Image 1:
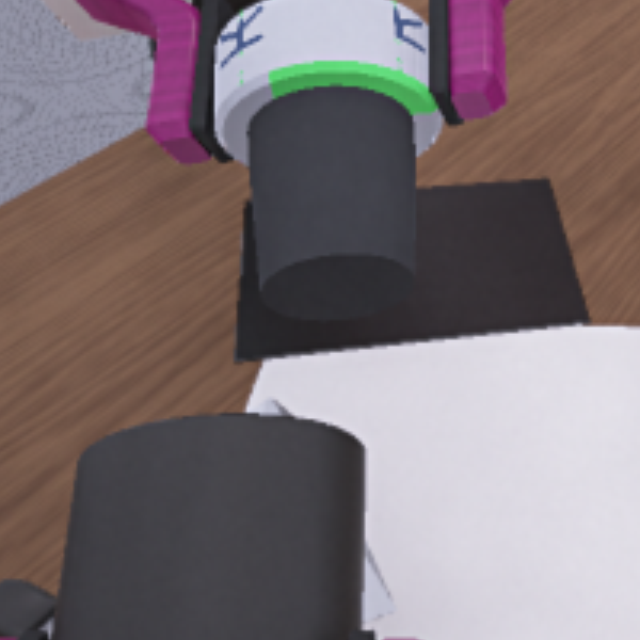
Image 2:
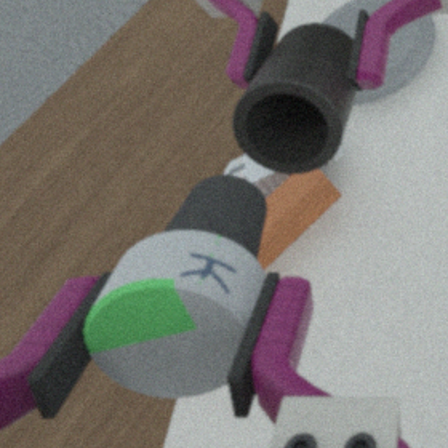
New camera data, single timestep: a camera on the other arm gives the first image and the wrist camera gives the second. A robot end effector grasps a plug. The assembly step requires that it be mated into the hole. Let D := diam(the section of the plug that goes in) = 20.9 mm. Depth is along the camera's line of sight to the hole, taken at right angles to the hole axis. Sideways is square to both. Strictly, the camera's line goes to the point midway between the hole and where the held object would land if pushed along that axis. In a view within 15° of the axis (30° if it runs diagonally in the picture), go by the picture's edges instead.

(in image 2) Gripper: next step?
Tilt the plug's rear end 4° left, pivoting on its tip. Shift the plug 4.3 mm right and 10.7 mm to the near side. Then push it straight in.
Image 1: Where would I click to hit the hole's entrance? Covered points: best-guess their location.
(227, 457)
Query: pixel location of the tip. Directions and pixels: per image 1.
(339, 288)
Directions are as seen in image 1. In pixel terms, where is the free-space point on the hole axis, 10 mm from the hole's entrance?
(234, 369)
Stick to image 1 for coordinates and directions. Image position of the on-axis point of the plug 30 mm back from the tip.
(330, 90)
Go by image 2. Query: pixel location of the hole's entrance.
(287, 129)
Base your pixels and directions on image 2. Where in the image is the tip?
(227, 206)
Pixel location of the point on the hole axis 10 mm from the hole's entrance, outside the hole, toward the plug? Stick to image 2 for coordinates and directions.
(276, 151)
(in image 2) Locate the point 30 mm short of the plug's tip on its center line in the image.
(182, 313)
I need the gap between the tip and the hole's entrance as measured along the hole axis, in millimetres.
21.5 mm
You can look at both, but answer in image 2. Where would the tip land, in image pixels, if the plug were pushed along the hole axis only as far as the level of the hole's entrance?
(256, 153)
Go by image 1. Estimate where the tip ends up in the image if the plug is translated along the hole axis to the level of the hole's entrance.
(333, 462)
